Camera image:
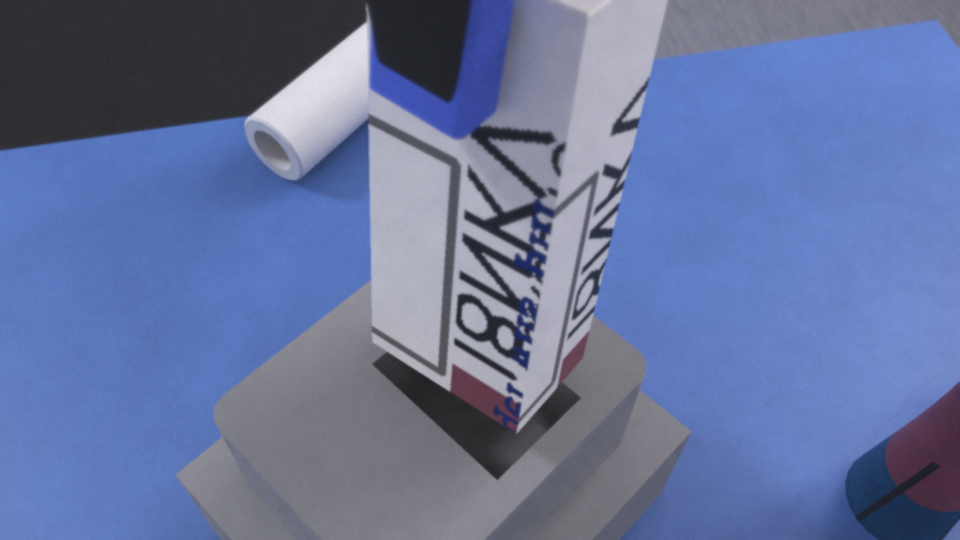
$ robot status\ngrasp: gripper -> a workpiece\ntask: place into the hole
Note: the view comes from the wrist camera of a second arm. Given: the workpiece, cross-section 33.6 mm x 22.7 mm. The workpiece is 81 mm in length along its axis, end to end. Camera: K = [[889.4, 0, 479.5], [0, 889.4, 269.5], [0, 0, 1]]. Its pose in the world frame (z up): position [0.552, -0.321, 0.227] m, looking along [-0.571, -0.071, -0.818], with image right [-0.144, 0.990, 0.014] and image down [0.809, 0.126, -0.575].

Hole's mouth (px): (475, 380)
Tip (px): (477, 351)
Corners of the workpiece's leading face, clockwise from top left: (372, 342), (445, 279), (582, 359), (516, 434)
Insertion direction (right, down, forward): [-0.01, 0.57, 0.82]
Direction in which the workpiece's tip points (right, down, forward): [-0.07, 0.72, 0.69]
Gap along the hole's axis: 8 mm
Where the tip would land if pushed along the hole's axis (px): (477, 371)
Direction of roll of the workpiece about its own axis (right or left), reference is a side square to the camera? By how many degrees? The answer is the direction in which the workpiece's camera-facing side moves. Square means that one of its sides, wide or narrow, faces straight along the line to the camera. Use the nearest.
Left, 32°
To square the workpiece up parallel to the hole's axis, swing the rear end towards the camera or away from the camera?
Towards
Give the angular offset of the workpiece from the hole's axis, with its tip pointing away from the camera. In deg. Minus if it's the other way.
-11
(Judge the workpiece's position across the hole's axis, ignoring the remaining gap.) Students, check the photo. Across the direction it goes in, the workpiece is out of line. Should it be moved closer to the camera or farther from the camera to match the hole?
Closer
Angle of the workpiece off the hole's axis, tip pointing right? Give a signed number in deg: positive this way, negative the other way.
-3
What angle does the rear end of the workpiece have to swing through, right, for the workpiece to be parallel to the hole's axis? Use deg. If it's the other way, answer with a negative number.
-3
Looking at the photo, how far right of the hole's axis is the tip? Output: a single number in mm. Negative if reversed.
0
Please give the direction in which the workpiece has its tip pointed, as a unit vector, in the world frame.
[0.19, -0.03, -0.98]
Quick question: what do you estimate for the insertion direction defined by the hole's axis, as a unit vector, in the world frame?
[0.00, 0.00, -1.00]
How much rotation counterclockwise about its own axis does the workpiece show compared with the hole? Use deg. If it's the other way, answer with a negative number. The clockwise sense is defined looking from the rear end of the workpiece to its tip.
+8
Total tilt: 11°
